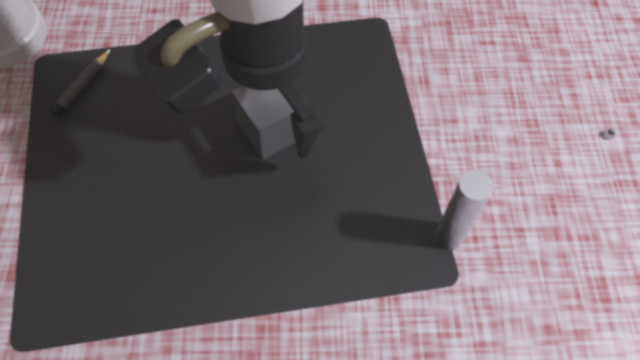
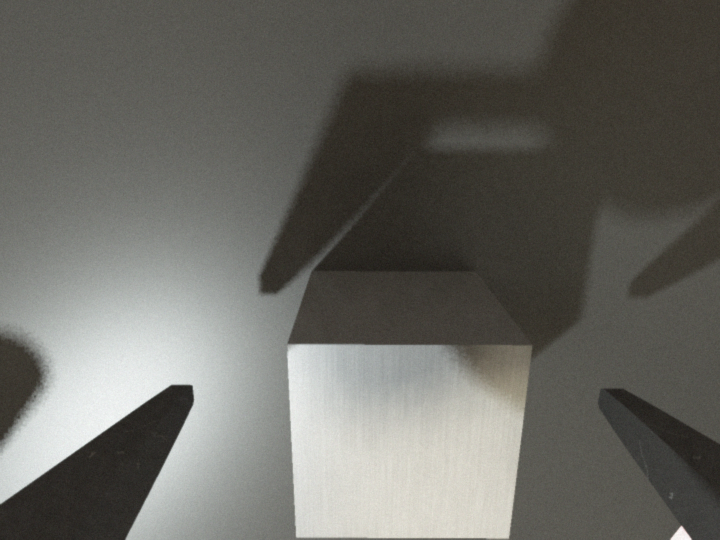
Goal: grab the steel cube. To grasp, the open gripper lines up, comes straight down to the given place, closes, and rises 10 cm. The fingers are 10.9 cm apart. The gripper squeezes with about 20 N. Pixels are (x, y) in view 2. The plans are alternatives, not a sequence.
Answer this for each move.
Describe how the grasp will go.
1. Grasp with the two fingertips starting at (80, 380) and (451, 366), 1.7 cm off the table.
A finger hits the steel cube on the way in.
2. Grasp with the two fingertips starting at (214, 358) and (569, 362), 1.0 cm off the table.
It's held firmly, and lifts cleanly.
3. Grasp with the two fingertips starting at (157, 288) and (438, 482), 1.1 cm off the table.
It slips out as the fingers close.
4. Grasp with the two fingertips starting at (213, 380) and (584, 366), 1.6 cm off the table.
It's held firmly, and lifts cleanly.
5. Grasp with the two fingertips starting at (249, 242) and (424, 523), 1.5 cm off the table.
It slips out as the fingers close.
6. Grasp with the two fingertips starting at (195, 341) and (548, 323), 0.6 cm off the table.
It's held firmly, and lifts cleanly.
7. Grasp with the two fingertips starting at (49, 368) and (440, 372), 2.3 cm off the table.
A finger hits the steel cube on the way in.
